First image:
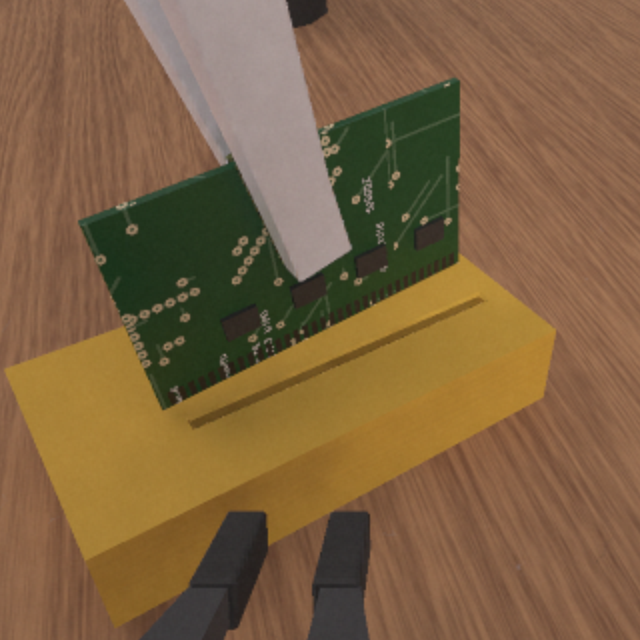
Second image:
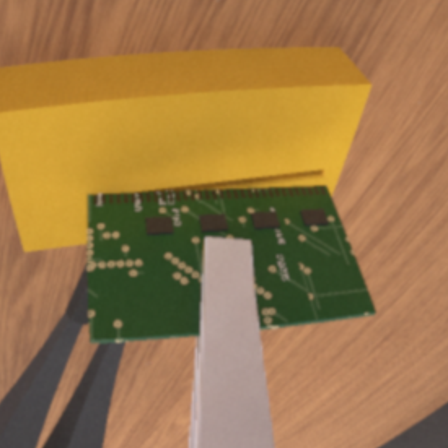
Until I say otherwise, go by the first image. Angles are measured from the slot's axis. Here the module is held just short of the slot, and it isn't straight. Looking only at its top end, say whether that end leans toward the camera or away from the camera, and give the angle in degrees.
Toward the camera, 5°

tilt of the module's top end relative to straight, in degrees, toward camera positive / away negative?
+5°

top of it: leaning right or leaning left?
left

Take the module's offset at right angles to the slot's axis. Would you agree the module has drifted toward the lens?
No

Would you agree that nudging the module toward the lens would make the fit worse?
No

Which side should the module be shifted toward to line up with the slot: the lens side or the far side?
the lens side

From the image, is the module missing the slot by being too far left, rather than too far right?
Yes
